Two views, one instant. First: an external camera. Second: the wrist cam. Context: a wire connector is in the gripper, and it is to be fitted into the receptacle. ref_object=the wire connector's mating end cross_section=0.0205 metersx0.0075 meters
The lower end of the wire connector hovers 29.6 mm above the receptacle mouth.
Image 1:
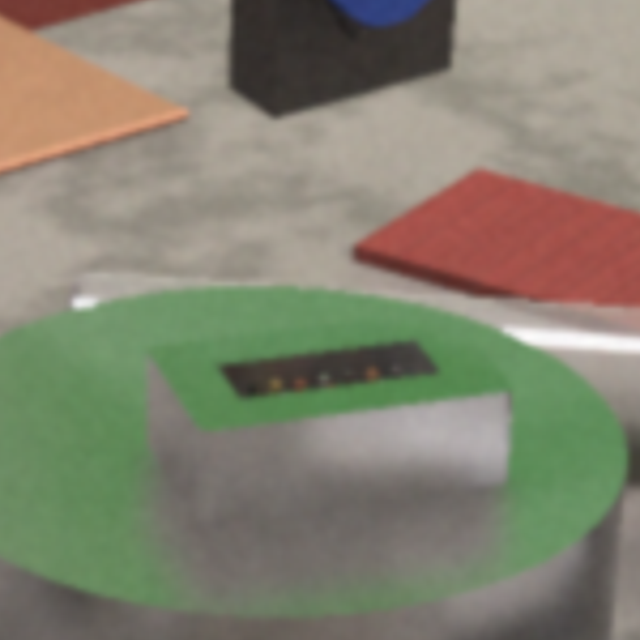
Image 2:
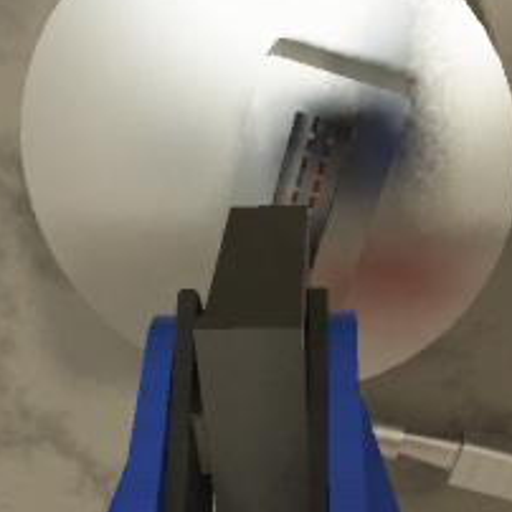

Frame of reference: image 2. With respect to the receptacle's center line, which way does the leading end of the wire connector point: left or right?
left
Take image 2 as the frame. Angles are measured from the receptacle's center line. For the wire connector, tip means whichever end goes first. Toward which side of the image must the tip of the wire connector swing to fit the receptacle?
Right
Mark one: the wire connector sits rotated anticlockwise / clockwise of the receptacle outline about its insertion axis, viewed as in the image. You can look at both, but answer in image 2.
anticlockwise
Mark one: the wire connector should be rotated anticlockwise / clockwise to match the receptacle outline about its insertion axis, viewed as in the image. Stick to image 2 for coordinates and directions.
clockwise
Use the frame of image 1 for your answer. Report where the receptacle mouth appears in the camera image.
[328, 369]
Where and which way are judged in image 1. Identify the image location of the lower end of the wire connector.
[340, 80]
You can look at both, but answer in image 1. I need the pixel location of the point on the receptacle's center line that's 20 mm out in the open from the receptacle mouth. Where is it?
[335, 177]
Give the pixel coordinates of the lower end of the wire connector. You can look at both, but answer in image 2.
[274, 297]
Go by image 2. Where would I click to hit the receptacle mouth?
[304, 195]
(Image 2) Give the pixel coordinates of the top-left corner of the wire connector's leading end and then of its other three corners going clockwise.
[230, 205], [307, 203], [313, 379], [245, 379]
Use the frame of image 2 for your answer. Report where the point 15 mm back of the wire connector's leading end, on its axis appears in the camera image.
[265, 378]
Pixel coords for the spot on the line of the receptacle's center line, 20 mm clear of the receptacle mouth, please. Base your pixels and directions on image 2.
[285, 259]
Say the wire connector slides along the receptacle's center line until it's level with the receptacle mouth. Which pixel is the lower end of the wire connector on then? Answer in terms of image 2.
[304, 194]
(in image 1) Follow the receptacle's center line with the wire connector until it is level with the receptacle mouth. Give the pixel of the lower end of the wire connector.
[330, 368]
